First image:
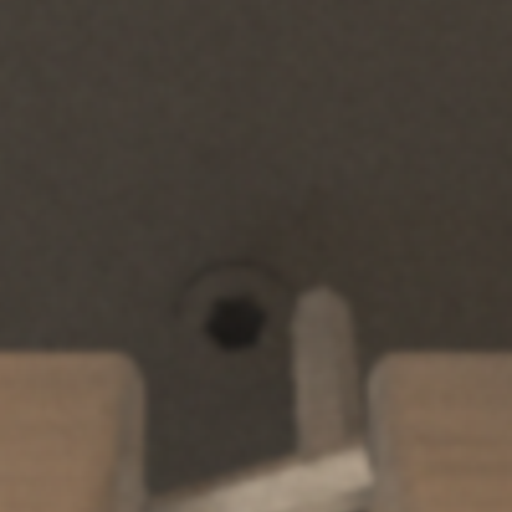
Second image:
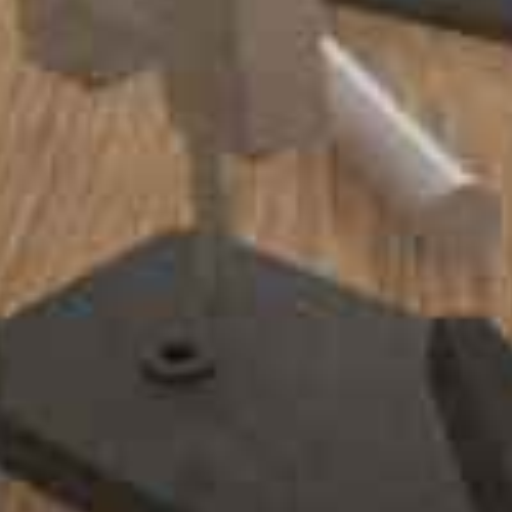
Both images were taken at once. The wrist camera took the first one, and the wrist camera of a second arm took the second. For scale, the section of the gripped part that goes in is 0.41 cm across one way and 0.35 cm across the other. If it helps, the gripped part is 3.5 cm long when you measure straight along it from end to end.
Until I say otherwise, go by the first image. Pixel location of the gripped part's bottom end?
x=320, y=313
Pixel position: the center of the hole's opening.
x=236, y=326
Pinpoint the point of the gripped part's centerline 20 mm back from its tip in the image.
x=329, y=404
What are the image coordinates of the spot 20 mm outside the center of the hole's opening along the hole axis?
x=253, y=389
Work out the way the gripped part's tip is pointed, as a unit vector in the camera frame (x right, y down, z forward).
[0.00, -0.30, 0.95]
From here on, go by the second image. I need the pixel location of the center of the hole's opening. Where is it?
x=177, y=351
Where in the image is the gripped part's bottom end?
x=223, y=311
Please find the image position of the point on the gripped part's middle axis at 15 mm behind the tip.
x=209, y=196
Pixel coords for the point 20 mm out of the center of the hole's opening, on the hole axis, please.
x=176, y=202
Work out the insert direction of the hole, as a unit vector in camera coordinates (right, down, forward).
[0.03, 0.88, 0.48]
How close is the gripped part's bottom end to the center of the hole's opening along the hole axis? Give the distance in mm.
7.3 mm
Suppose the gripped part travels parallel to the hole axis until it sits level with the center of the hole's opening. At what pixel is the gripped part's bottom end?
x=222, y=364
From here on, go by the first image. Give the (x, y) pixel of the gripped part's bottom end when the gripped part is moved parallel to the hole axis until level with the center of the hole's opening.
x=311, y=293
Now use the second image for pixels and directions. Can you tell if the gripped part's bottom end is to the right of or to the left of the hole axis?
Right
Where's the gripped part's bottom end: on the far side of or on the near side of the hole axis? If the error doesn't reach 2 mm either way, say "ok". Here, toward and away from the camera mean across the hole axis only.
Near side
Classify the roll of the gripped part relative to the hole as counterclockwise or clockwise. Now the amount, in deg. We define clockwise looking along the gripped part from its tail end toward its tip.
7° counterclockwise
